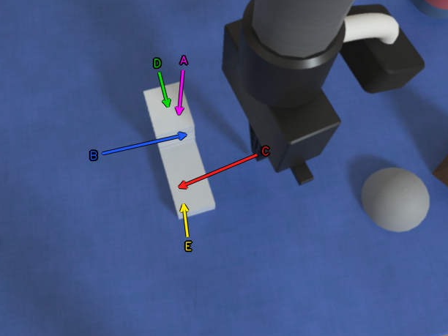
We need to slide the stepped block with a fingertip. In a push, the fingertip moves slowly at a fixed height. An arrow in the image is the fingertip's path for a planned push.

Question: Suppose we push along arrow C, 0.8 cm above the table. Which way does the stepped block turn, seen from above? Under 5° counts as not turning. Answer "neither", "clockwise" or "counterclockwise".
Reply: clockwise
